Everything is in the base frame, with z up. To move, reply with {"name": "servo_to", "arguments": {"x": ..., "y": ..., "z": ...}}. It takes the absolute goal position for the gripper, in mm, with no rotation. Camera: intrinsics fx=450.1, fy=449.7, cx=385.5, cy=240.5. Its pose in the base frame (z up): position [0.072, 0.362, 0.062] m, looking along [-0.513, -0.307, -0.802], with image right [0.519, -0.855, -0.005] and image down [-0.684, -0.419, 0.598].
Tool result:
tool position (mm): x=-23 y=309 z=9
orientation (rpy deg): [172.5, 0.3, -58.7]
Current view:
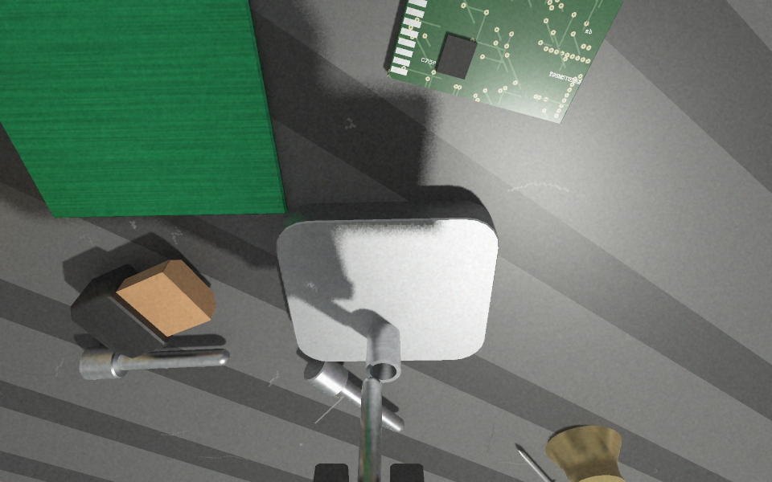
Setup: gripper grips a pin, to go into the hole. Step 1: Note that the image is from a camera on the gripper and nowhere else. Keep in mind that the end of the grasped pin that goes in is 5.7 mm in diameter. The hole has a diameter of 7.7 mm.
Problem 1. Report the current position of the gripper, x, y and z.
x=-23 y=309 z=9

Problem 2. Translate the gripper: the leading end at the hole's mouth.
{"name": "servo_to", "arguments": {"x": -20, "y": 307, "z": 7}}

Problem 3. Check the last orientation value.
[172.5, 0.3, -58.7]
